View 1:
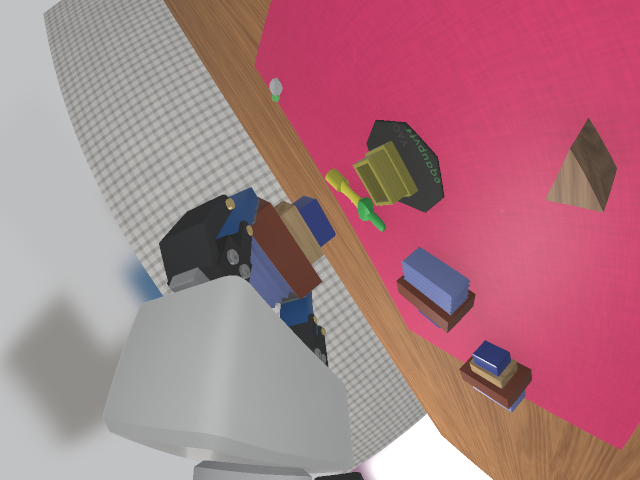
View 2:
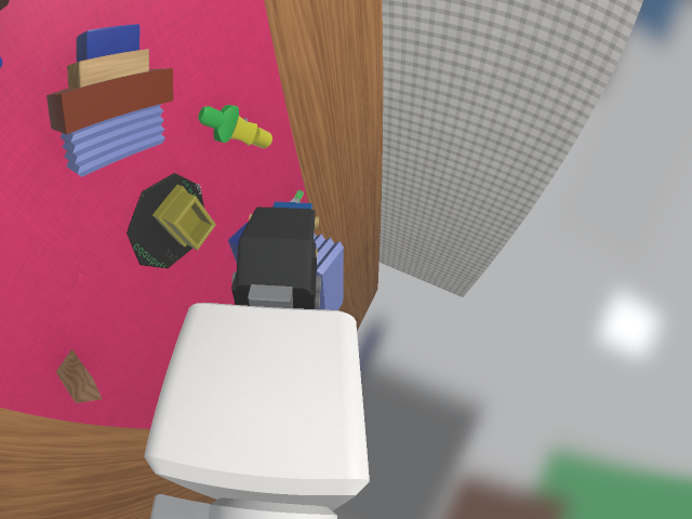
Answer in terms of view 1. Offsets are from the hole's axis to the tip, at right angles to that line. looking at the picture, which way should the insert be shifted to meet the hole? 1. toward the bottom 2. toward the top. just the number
1
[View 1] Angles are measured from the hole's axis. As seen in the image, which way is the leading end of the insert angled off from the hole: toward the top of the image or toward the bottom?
top
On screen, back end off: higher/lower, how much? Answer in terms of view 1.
Lower, 3°
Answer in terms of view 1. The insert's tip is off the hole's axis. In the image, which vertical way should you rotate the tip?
Down
